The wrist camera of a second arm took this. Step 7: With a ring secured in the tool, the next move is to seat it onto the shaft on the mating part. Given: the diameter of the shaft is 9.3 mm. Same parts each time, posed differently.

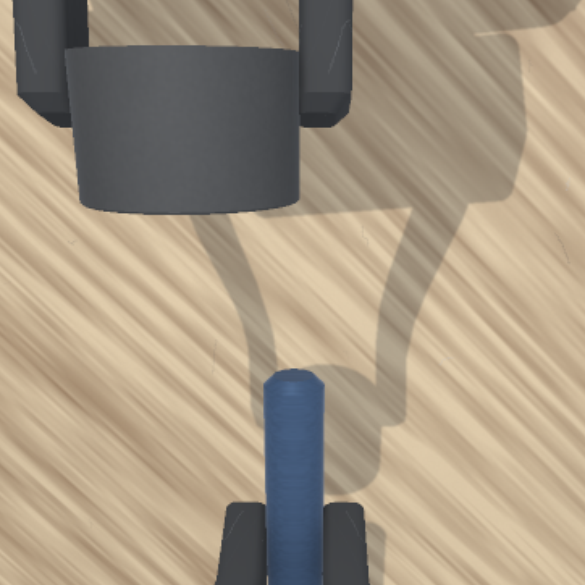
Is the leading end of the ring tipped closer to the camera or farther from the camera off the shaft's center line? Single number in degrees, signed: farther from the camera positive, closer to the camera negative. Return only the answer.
0
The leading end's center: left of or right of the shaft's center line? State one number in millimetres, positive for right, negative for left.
-13.7
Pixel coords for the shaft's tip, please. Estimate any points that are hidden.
[293, 375]
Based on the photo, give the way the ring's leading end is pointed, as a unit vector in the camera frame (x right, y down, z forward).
[0.00, 0.93, 0.38]

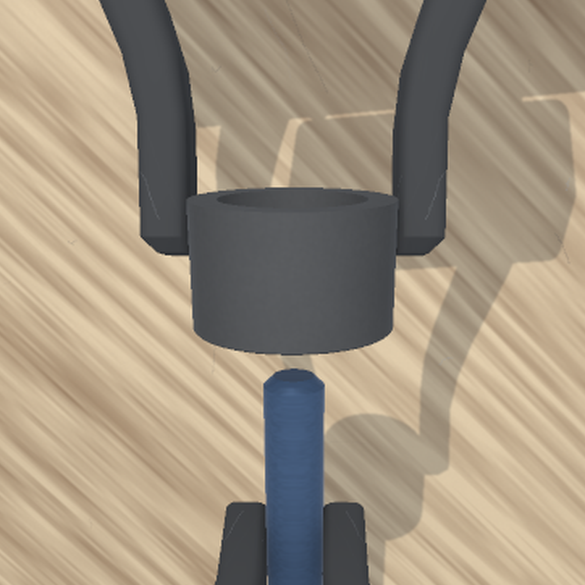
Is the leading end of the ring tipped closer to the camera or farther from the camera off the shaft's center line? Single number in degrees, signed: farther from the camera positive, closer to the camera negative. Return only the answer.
0
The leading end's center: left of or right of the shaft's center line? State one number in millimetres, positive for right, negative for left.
0.0
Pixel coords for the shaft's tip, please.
[293, 375]
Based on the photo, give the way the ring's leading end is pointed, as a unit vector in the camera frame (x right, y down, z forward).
[0.00, 0.93, 0.38]

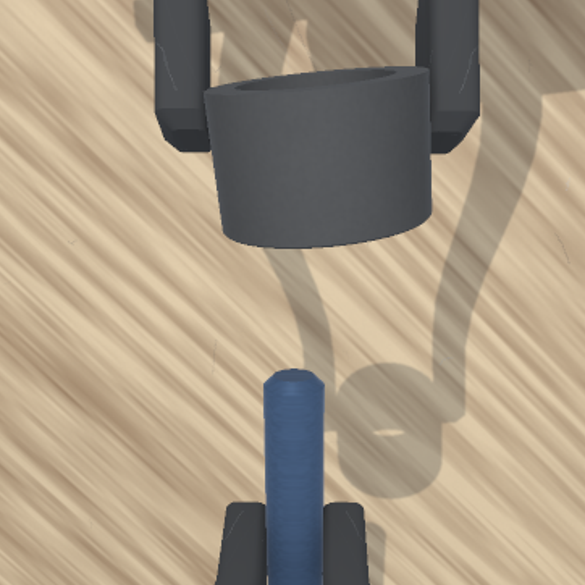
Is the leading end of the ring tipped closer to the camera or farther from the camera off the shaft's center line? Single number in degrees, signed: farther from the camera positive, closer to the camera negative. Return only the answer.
+5
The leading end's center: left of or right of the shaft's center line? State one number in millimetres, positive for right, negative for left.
+4.7
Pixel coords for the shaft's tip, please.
[293, 375]
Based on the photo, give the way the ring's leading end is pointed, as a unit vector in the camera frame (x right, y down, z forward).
[0.09, 0.89, 0.45]

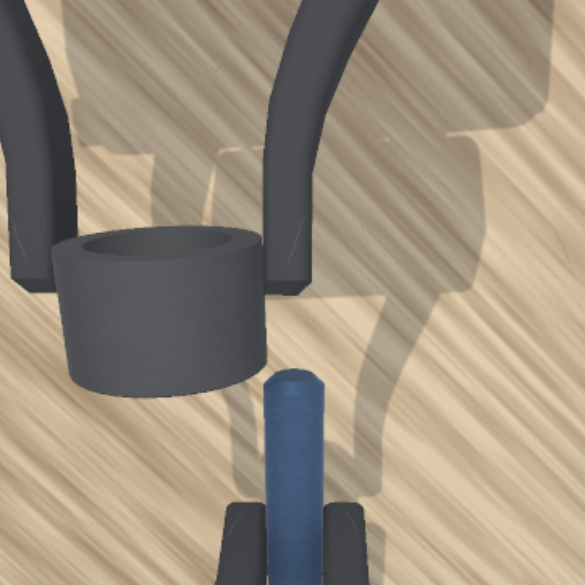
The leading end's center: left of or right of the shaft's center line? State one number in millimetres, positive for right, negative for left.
-18.3
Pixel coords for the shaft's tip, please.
[293, 375]
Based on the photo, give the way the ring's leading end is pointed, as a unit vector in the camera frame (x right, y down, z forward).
[0.03, 0.93, 0.38]

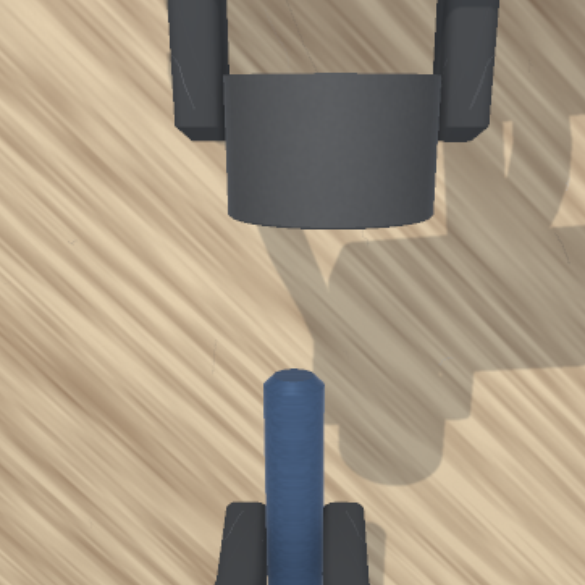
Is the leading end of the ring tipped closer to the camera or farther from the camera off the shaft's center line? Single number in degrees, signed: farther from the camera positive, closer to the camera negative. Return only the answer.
0
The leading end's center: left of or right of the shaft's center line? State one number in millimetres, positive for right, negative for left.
+5.3
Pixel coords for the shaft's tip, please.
[293, 375]
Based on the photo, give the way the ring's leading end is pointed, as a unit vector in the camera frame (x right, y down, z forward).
[0.00, 0.93, 0.38]

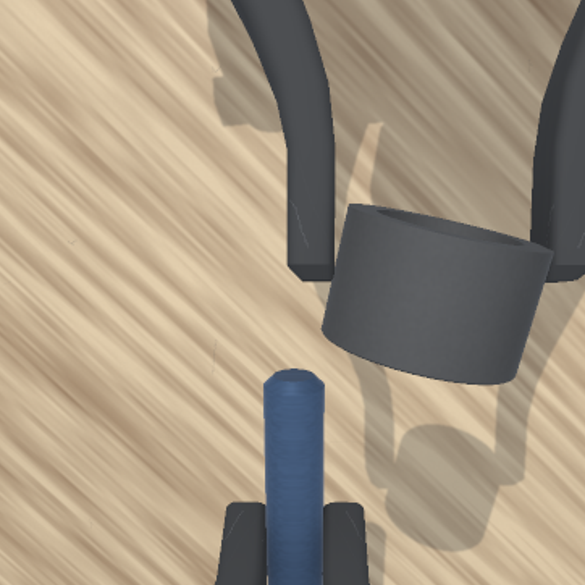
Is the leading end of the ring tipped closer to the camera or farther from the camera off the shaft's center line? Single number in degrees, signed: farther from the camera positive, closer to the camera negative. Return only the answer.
-3
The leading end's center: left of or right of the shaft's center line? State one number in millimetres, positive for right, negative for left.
+18.3
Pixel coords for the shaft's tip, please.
[293, 375]
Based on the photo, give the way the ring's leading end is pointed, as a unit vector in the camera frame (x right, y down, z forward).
[-0.21, 0.92, 0.33]

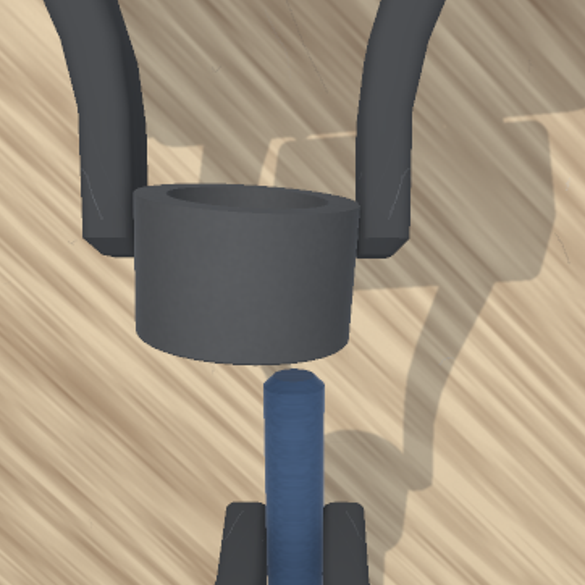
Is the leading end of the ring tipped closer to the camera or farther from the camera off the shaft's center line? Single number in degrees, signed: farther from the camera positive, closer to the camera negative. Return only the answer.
0
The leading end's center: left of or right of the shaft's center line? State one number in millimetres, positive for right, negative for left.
-7.1
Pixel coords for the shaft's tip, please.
[293, 375]
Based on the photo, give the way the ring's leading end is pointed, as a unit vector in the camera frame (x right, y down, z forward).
[-0.06, 0.92, 0.38]

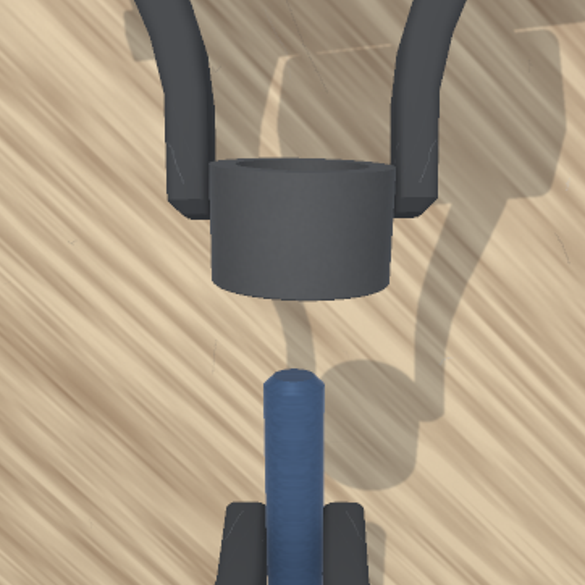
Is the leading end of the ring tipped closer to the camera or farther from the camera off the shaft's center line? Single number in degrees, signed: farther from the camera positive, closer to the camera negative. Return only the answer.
0
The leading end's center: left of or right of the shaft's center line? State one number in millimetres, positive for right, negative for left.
+1.2
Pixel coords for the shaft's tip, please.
[293, 375]
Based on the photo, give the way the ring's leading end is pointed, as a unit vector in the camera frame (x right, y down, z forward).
[-0.02, 0.93, 0.38]
